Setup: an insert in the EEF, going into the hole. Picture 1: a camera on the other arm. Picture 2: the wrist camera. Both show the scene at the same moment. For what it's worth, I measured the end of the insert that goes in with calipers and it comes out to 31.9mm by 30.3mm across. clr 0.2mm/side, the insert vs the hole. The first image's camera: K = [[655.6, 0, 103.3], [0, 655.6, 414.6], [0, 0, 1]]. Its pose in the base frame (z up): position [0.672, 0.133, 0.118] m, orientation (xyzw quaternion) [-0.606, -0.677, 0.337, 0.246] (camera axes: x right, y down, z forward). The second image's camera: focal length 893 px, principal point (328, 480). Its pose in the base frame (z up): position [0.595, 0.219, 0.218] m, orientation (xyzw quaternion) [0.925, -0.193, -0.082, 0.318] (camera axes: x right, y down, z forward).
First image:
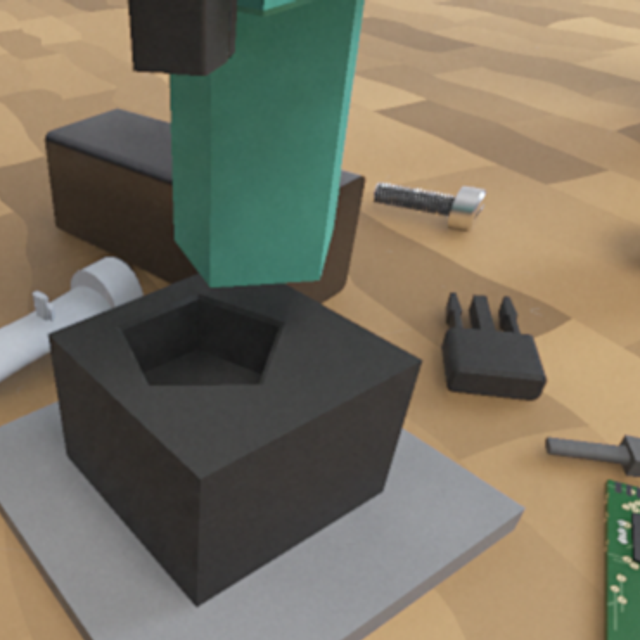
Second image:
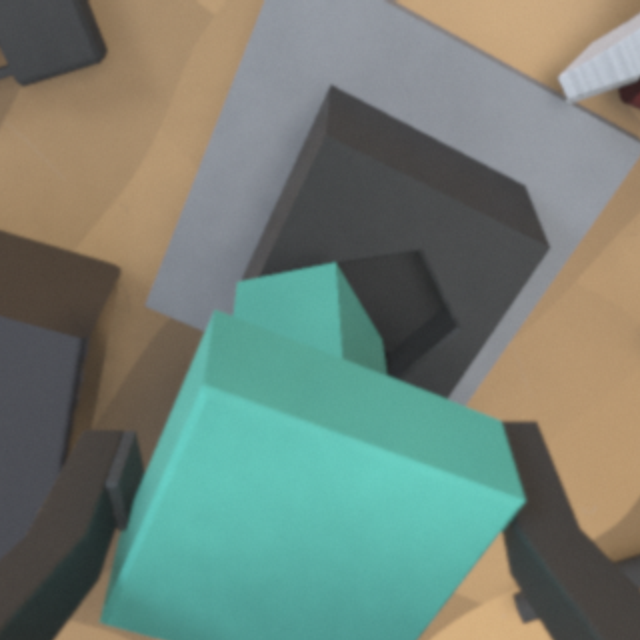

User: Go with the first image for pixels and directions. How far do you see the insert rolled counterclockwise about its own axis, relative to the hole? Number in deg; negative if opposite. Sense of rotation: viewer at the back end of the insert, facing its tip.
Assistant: 1
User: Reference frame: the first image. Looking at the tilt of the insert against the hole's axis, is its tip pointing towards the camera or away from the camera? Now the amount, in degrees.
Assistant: away, 3°
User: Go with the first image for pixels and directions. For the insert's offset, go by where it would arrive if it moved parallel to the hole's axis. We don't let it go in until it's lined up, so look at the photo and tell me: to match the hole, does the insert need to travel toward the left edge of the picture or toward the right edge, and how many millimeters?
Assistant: Toward the left edge, 9.8 mm
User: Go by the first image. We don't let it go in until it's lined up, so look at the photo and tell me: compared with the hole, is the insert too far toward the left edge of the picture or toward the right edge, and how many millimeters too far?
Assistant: Toward the right edge, 9.8 mm
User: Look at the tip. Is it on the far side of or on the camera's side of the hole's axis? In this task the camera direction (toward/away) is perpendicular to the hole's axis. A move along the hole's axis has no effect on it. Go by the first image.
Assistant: far side
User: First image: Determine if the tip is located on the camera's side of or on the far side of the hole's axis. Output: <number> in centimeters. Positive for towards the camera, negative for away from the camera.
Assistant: -1.41
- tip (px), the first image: (255, 246)
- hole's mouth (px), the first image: (200, 339)
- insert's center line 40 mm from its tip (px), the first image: (268, 19)
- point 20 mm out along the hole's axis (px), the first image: (203, 247)
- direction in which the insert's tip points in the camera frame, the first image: [0.11, 0.72, 0.68]
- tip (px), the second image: (301, 332)
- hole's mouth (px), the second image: (381, 318)
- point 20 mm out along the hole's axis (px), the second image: (383, 366)
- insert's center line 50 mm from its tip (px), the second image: (301, 486)
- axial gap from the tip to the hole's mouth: 1.31 cm
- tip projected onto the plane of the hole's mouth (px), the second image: (304, 302)
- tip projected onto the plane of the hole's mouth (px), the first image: (251, 303)
